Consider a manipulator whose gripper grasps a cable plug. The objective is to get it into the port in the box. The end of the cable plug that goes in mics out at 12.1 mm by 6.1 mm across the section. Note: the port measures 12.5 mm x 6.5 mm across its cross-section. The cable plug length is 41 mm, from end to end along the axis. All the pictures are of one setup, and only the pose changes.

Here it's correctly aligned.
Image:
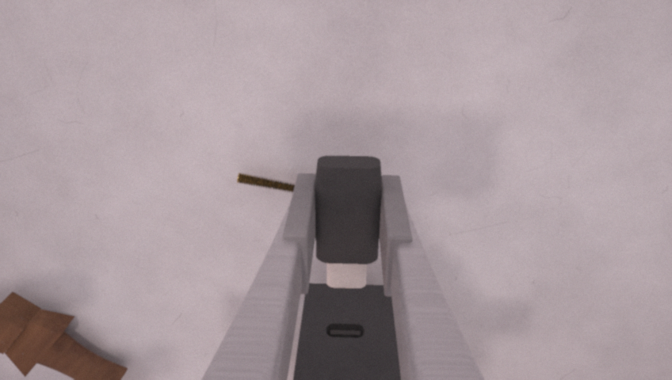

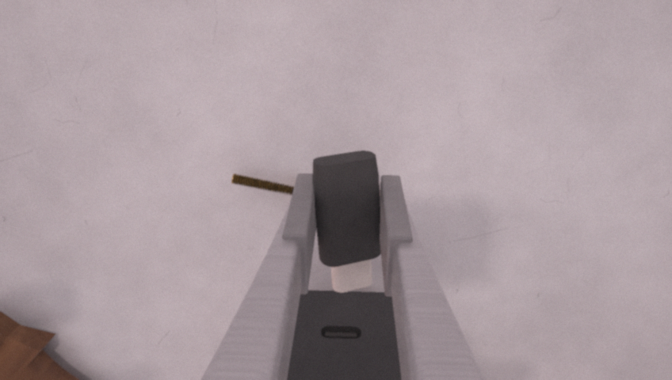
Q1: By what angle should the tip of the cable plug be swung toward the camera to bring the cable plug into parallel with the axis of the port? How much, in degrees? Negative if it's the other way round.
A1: +2
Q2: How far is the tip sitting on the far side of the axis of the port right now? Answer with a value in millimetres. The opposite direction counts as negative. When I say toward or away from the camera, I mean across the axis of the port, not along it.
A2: +3.1
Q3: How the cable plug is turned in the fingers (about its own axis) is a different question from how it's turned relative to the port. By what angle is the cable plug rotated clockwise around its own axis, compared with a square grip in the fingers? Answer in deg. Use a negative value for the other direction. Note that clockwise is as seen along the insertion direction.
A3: -19
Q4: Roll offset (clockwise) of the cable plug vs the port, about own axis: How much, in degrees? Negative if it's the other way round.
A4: -19
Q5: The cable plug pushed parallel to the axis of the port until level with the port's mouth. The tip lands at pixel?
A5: [351, 326]
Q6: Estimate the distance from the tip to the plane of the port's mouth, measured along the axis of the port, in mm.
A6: 14.8
